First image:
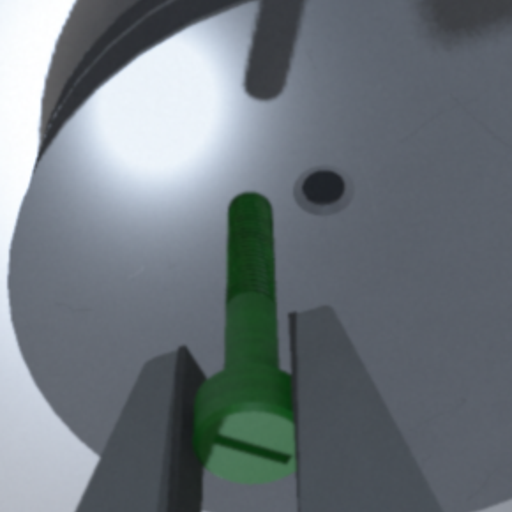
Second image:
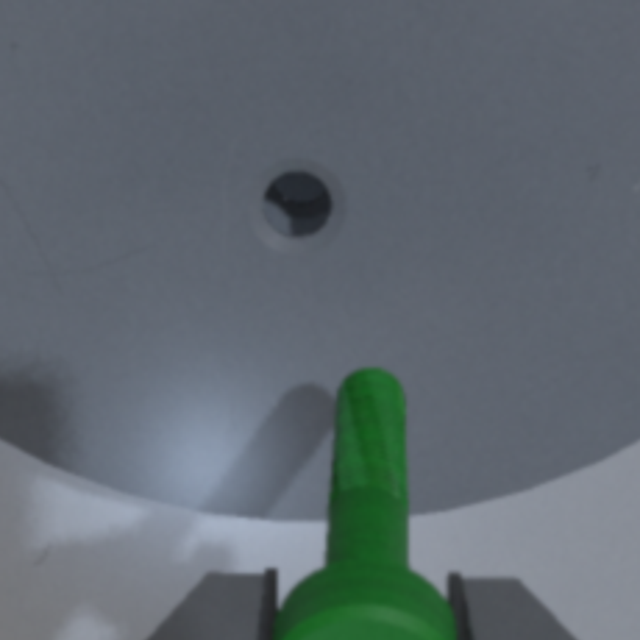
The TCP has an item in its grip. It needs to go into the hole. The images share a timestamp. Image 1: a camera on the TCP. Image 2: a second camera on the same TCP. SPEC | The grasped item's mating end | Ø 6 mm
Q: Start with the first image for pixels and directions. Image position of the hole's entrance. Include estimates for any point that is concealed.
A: (324, 191)

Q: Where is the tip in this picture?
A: (249, 209)

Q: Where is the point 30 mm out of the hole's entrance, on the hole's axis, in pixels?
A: (339, 328)

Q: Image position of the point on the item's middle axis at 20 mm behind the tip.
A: (251, 305)

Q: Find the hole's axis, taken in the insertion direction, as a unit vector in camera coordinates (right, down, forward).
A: [0.00, -0.70, 0.72]

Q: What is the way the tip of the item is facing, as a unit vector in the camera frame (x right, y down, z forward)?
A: [0.00, -0.65, 0.76]

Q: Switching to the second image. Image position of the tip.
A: (370, 397)

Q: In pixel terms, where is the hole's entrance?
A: (297, 206)

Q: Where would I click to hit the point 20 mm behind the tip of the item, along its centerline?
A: (368, 512)

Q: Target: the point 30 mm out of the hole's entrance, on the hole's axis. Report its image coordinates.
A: (283, 303)

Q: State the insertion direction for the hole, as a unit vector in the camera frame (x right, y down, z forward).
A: [-0.03, -0.30, 0.95]

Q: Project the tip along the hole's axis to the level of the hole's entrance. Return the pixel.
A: (367, 334)

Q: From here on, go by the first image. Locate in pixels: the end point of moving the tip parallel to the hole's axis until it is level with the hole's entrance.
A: (249, 141)

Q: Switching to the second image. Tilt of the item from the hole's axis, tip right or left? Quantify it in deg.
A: 1° right

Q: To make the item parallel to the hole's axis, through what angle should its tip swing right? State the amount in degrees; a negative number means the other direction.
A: -1

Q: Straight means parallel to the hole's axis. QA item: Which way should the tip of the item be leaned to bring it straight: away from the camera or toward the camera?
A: The tip should be leaned 3° away from the camera.

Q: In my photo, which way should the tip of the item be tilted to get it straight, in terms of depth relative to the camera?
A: Away from the camera

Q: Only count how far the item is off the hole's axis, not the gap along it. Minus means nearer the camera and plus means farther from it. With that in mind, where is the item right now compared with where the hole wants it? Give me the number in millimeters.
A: +12 mm

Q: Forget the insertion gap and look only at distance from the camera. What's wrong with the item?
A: Too far from the camera.

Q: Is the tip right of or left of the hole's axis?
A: right
